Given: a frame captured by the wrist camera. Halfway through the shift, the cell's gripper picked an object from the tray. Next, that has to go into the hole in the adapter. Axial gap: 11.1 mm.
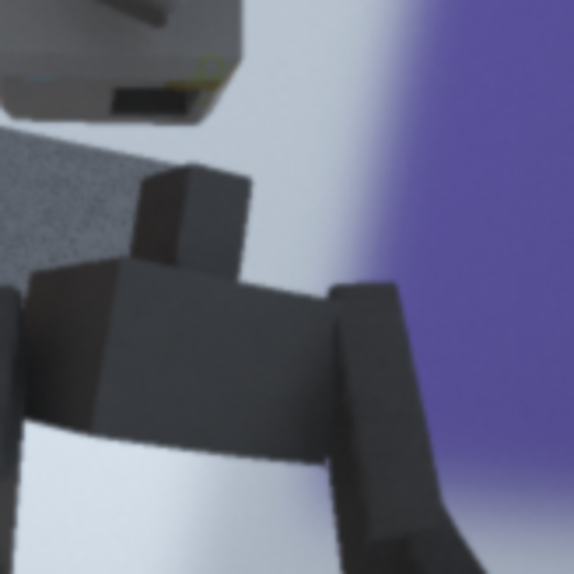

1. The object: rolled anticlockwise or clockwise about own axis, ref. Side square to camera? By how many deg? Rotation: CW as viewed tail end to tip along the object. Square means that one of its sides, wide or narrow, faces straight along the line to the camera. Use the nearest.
clockwise, 25°

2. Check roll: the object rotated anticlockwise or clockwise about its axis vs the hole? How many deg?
clockwise, 20°

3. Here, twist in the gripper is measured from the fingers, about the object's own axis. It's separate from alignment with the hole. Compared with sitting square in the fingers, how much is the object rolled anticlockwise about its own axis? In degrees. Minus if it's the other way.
-24

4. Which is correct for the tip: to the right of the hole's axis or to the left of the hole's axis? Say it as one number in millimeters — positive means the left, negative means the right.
-6.1

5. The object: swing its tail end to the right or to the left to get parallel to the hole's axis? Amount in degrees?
right, 8°

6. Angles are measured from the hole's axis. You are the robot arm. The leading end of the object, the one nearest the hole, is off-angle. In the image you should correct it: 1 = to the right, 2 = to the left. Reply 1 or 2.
2

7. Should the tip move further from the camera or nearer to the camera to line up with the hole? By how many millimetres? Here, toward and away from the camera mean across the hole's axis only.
Unclear from this view: somewhere between 5.0 mm nearer and 5.0 mm further. I'd look again from closer, or from another side.

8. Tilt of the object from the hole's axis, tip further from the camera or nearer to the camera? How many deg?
further, 4°

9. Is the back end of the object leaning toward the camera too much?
Yes

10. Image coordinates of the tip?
(195, 177)

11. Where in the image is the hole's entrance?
(152, 103)

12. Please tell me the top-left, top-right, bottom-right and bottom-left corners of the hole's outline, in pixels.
(115, 87), (197, 89), (185, 116), (111, 114)

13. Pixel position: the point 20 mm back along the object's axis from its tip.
(173, 322)

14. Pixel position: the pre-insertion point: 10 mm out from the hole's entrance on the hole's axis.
(151, 173)

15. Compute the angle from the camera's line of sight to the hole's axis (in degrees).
78°

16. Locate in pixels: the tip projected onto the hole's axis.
(151, 180)

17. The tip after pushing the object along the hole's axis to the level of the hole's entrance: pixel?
(195, 98)
